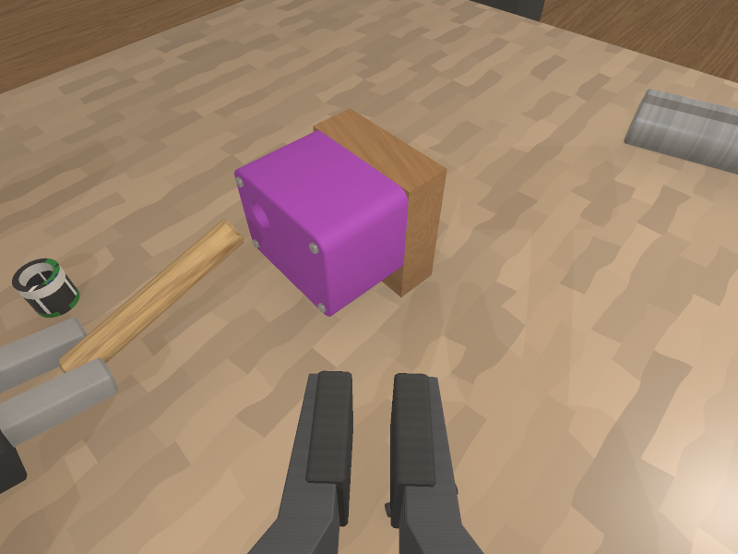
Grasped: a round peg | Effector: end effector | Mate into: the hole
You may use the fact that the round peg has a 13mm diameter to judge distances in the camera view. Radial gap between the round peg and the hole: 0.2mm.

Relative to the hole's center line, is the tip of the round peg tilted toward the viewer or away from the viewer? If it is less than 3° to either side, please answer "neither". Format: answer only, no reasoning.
toward

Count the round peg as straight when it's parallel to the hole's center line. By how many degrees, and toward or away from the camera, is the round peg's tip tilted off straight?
13 degrees, toward the camera.

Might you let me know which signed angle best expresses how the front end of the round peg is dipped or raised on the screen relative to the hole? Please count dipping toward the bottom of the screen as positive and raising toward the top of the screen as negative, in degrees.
-12°

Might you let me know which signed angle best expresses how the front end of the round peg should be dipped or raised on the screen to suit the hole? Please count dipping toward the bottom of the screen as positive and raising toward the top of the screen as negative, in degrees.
+12°
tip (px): [235, 229]
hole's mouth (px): [260, 215]
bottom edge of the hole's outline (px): [268, 229]
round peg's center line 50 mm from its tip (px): [141, 310]
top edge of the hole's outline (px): [252, 201]
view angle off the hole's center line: 72°

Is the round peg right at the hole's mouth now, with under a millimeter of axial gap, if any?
no
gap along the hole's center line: 12.3 mm
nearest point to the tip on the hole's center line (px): [235, 229]
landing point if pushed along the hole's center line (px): [260, 215]
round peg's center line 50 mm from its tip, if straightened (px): [120, 291]
